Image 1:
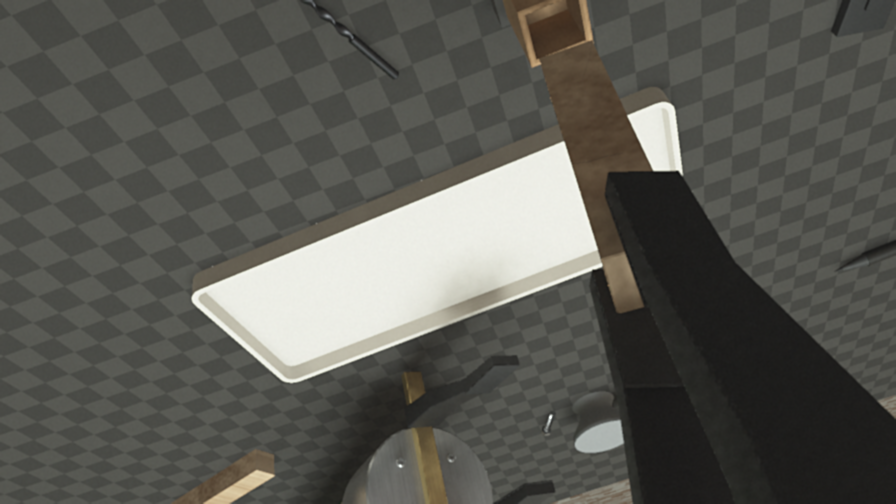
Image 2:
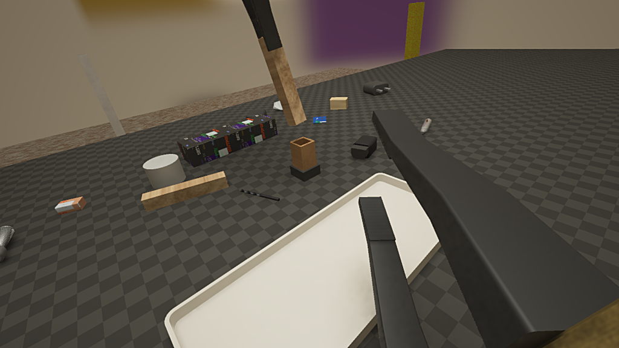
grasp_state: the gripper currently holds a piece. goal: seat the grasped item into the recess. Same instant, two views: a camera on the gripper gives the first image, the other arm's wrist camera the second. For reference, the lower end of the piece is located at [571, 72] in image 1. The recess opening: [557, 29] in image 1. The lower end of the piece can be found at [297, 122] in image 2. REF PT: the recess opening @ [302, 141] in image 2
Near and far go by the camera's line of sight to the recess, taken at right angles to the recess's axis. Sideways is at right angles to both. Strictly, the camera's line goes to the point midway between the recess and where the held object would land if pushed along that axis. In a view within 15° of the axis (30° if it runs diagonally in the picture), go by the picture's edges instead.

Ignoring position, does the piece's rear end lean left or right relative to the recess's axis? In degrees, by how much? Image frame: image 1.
left, 3°
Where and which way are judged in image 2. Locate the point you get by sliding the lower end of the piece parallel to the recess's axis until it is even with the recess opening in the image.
[299, 141]
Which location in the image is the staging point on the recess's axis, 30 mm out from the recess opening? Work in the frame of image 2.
[298, 115]
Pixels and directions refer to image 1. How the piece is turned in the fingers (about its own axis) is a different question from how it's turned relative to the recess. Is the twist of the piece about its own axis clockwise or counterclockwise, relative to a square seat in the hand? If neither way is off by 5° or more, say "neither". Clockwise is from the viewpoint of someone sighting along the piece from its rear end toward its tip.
counterclockwise
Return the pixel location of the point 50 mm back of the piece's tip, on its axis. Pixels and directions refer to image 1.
[607, 168]
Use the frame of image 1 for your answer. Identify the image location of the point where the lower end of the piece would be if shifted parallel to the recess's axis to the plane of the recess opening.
[548, 30]
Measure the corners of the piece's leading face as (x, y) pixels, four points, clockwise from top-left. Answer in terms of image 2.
[288, 125], [298, 120], [306, 119], [296, 125]
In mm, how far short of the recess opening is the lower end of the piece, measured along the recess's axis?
22.6 mm
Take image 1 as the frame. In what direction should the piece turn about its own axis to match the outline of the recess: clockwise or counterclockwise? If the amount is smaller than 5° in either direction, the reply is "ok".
ok
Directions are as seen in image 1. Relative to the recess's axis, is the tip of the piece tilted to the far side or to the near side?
far side
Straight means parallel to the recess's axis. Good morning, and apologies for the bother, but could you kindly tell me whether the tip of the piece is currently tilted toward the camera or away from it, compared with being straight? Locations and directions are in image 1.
Away
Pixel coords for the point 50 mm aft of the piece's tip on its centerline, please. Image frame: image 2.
[281, 75]
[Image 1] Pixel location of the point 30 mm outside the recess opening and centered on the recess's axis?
[589, 86]
